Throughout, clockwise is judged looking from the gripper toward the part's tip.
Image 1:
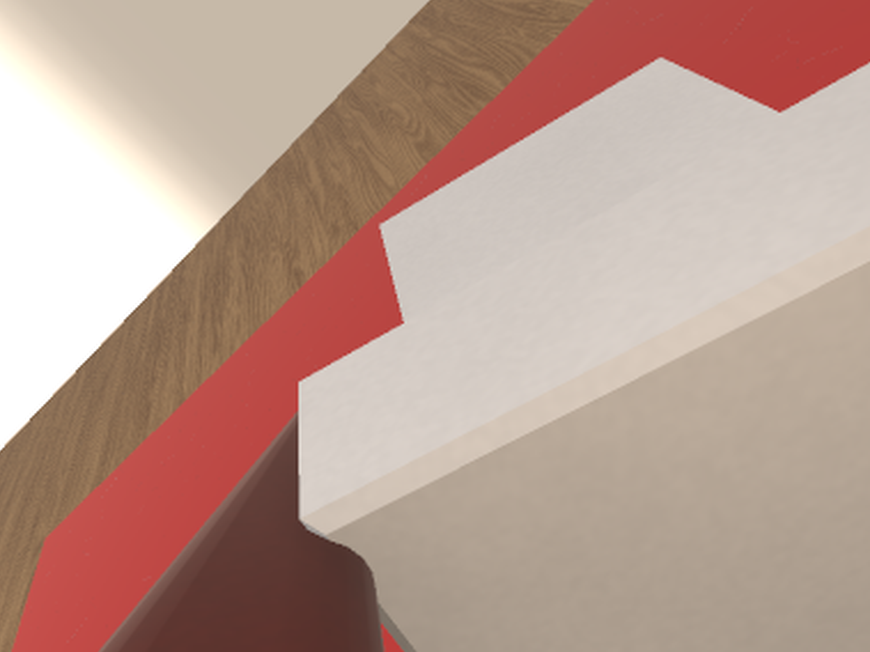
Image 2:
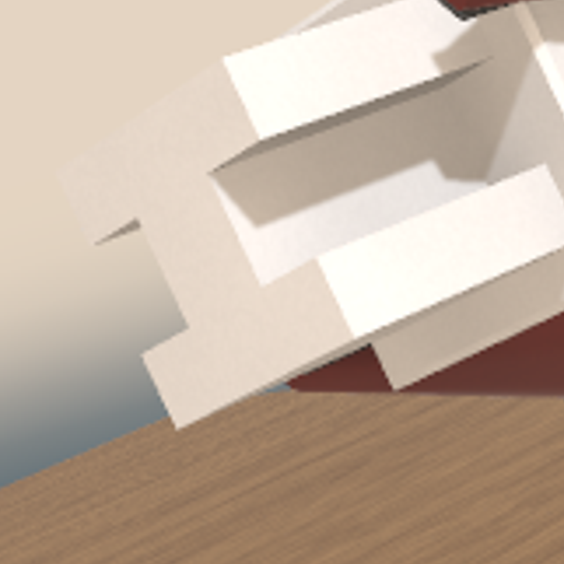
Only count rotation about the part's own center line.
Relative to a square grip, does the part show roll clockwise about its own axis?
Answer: no

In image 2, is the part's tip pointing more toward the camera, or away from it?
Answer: toward

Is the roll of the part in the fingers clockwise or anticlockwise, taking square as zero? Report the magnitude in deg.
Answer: 30° anticlockwise
